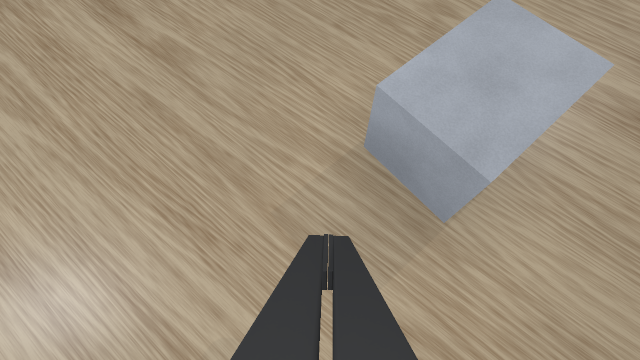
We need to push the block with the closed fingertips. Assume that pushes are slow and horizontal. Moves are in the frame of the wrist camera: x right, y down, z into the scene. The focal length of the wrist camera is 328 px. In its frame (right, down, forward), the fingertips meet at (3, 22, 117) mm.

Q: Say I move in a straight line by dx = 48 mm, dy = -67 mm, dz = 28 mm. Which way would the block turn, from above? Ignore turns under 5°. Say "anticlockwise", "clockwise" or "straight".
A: clockwise

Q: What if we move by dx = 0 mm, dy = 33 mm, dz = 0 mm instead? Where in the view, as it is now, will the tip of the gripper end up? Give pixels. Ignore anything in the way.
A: (328, 334)
